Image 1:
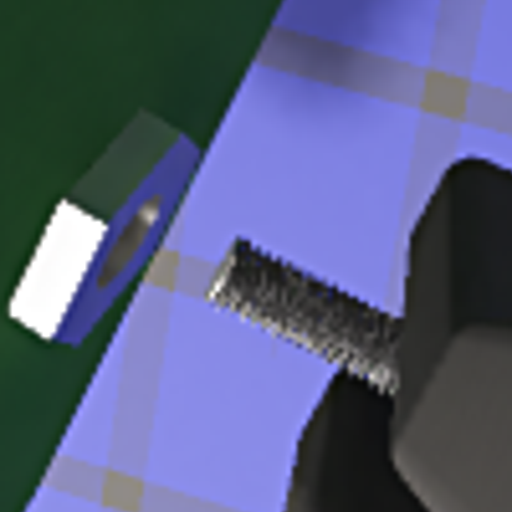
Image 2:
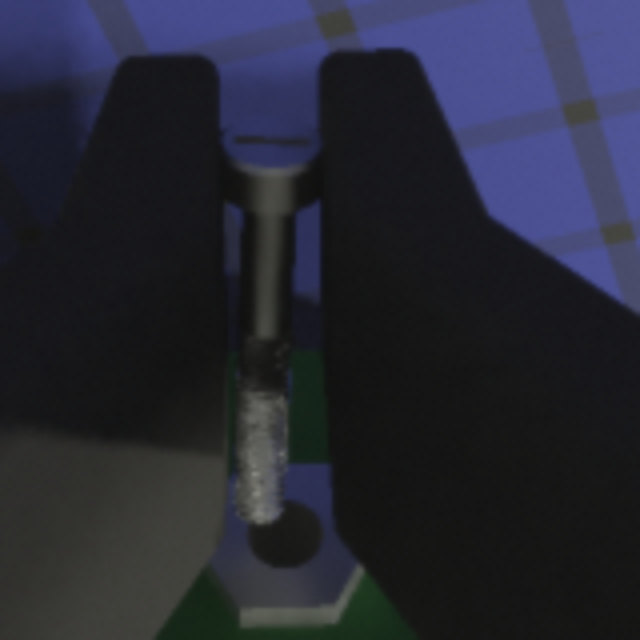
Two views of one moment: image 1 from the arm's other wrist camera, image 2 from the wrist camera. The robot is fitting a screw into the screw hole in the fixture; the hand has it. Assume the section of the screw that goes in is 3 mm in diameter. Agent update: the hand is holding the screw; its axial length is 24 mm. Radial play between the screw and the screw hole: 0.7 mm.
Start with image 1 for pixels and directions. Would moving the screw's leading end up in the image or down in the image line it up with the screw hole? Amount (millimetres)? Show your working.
Leading end at (221, 267), screw hole at (129, 241)
Gap along the axis ≈ 3.9 mm
Pushed straight in, it lands at (138, 216)
Its miss has a component of 26.4 px up in the image
Scale that way ≈ 25.75 px/mm
Offset = 26.4 / 25.75 = 1.0 mm
=> 1.0 mm down
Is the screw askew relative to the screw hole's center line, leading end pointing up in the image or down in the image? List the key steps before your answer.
Leading end at (221, 267)
10 mm back along its center line: (444, 381)
If it were straight, that would be at (438, 403)
The difference has a component of 22.7 px up in the image
At about 25.79 px/mm, that's 22.7 / 25.79 = 0.9 mm
Its tail end leans asin(0.9 / 10) = 5° that way, so its leading end points down in the image
=> down
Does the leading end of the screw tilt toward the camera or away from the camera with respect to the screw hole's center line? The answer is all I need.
toward
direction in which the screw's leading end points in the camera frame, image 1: [-0.86, -0.47, -0.19]
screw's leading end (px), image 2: (258, 506)
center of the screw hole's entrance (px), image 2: (285, 533)
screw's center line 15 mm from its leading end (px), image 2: (266, 287)
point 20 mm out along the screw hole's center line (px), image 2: (280, 321)
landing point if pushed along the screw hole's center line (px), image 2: (259, 543)
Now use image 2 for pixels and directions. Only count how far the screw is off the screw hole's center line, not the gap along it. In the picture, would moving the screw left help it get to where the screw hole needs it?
No
